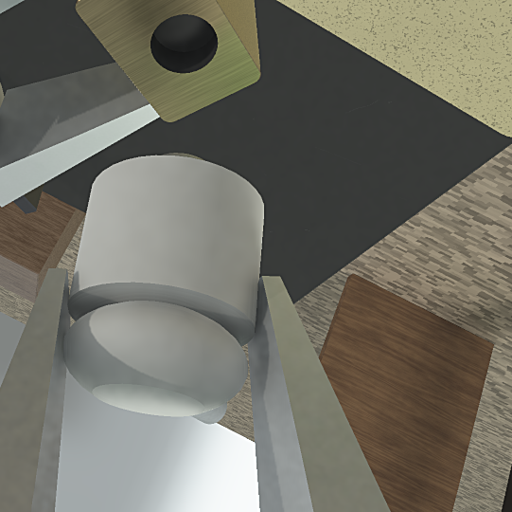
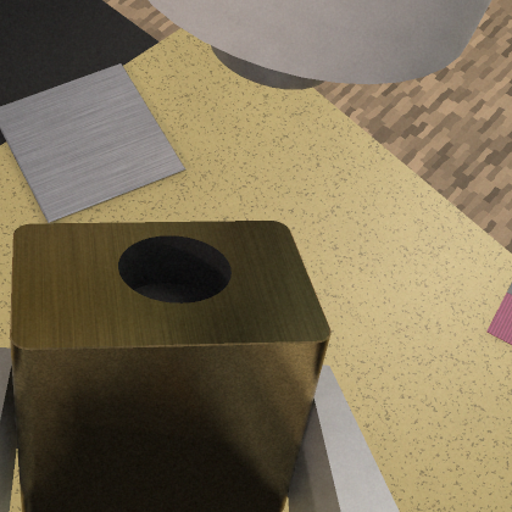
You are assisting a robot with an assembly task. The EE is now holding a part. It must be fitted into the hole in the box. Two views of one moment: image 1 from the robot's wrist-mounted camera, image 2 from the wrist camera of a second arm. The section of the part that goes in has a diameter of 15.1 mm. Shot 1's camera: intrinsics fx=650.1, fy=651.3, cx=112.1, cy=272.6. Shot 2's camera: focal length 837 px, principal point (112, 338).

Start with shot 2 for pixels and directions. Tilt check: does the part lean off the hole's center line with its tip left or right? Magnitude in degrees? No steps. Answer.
left, 9 deg

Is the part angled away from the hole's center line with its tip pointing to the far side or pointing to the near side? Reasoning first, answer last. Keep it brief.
If it were straight, the part would be seen about 69° from end-on
It's seen about 60° from end-on
Its tail end leans 69 - 60 = 9° to the near side, so its tip points to the far side
=> far side

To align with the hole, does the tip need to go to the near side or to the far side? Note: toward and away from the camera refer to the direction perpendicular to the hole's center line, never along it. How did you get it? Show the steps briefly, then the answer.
Shot 2: tip at (272, 50), hole at (174, 267)
Shot 1: tip at (180, 172), hole at (183, 45)
Let g be the gap along the axis, d the offset away from shot 2's camera, and s the offset to the right in shot 2
s ≈ 8.6 mm
In shot 2 it looks 25.0 mm out along the axis: 0.81 g + 0.59 d - 0.03 s = 25.0
In shot 1 it looks -0.1 mm across the axis (right is positive): 0.95 d + 0.32 s = -0.1
Solving: g = 33.4 mm, d = -3.0 mm
=> far side

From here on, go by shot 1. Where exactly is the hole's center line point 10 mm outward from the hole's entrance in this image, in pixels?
(183, 71)

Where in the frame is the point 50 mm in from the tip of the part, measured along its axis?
(148, 394)

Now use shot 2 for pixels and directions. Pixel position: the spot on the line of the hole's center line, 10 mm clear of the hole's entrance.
(180, 207)

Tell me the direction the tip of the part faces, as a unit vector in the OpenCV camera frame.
[-0.15, 0.61, 0.78]

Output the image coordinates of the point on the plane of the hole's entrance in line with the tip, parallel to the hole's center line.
(234, 287)

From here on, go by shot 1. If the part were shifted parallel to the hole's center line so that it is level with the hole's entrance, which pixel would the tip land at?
(183, 77)

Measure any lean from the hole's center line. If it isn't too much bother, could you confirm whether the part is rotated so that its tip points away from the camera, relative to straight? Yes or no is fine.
No
